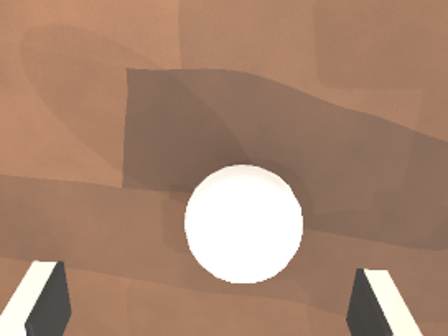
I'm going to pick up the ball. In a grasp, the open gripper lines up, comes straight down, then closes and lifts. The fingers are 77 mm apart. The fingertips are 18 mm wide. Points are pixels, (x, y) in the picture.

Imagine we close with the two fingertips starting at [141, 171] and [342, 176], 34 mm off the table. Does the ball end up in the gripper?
No
